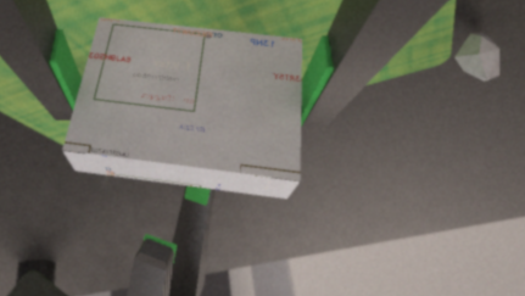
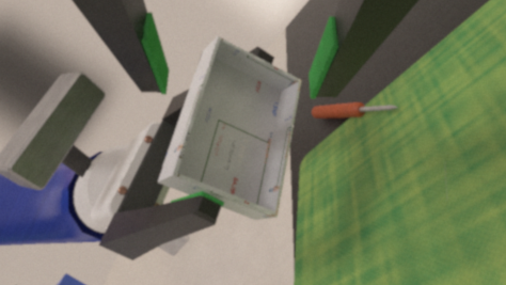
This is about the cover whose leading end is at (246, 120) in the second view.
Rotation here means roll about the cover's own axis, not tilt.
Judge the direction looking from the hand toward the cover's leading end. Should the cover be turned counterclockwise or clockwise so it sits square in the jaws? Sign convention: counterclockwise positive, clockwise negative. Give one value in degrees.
6
